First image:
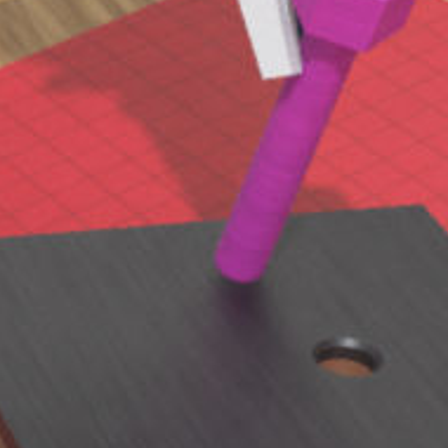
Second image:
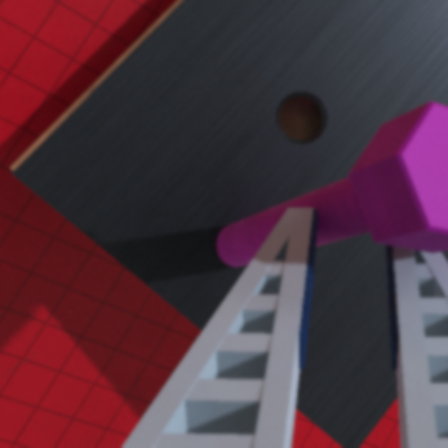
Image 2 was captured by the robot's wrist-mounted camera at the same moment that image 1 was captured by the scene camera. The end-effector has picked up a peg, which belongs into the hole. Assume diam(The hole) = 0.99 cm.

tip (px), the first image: (240,260)
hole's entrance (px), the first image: (347,356)
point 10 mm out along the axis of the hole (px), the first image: (357,304)
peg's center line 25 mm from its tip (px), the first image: (278,168)
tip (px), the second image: (236,245)
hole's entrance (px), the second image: (301,117)
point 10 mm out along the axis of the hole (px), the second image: (311,118)
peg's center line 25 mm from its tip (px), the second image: (287,228)
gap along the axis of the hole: 2.2 mm
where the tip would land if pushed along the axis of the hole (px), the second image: (235,243)
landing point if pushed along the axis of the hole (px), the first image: (238,271)

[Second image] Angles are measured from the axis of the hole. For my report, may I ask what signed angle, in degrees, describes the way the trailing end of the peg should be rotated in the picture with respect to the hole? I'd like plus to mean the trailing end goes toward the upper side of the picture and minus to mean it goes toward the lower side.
-15.7°

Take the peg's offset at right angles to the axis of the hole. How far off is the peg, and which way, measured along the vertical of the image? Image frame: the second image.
27.0 mm toward the bottom

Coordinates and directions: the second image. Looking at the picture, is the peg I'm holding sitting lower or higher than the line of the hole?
lower

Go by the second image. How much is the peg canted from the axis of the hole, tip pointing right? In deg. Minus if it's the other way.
-15.5

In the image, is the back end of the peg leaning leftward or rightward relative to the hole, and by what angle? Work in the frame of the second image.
Rightward, 15.5°

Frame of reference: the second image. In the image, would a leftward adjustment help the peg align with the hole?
No

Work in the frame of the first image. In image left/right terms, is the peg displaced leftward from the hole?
Yes

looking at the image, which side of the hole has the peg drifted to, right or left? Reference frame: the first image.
left

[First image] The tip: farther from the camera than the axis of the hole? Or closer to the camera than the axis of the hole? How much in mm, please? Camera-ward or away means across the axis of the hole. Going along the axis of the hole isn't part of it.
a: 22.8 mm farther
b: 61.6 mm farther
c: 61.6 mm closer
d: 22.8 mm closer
a

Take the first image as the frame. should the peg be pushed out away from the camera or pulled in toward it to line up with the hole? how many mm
pulled in toward the camera, 22.8 mm

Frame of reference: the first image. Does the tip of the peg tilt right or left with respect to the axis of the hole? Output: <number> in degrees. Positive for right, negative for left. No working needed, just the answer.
-9.2

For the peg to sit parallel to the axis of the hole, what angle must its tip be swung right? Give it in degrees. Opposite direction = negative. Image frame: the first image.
9.2
